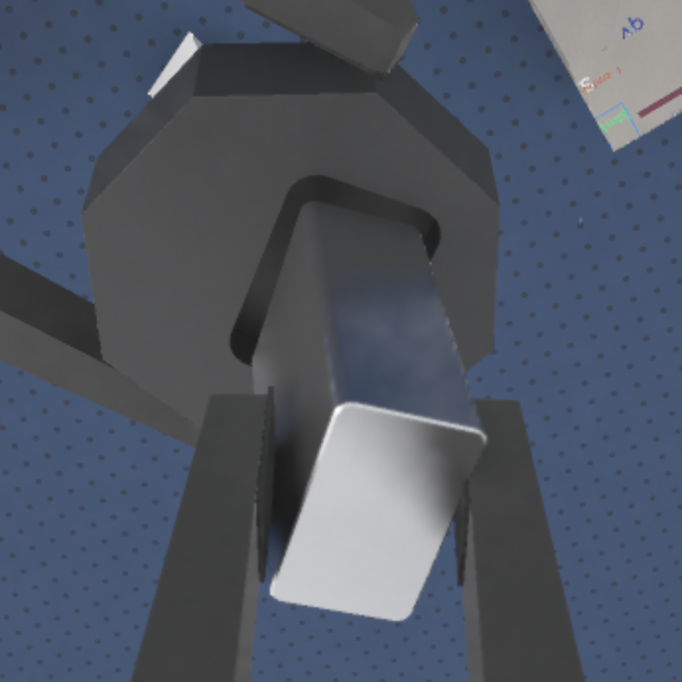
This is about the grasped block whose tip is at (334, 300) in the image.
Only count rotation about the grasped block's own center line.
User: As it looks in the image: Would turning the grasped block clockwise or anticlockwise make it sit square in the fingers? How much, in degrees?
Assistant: anticlockwise, 17 deg
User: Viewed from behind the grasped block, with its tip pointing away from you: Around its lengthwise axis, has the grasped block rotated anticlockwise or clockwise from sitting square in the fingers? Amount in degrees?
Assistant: clockwise, 17 deg
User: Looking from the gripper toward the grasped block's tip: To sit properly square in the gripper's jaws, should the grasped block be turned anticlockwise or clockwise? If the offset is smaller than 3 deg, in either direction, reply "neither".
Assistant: anticlockwise
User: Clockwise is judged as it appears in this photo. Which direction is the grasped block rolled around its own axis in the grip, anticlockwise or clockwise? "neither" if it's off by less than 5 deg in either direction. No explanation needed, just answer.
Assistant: clockwise
